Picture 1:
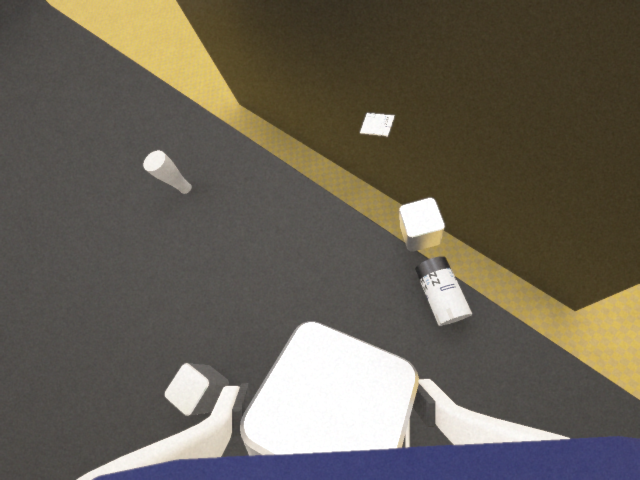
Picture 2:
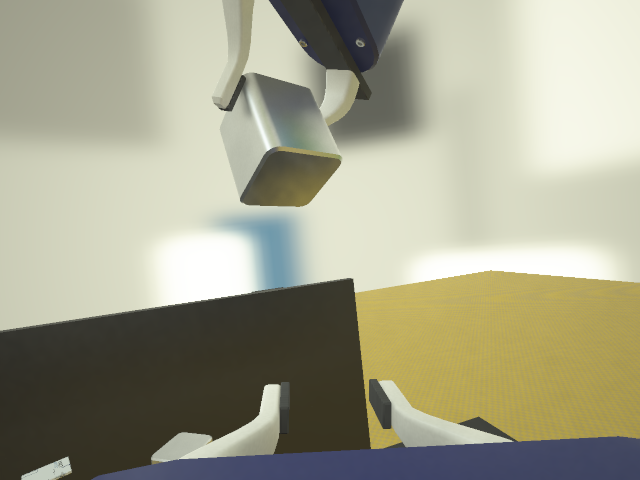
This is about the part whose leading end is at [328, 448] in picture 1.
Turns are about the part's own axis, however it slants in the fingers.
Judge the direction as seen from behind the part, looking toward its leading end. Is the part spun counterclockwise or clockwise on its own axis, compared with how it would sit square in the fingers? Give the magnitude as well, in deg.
Clockwise, 29°
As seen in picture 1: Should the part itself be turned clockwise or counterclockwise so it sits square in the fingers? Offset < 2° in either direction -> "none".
Counterclockwise
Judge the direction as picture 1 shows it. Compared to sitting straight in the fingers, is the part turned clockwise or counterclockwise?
Clockwise
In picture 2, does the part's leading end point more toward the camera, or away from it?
Toward
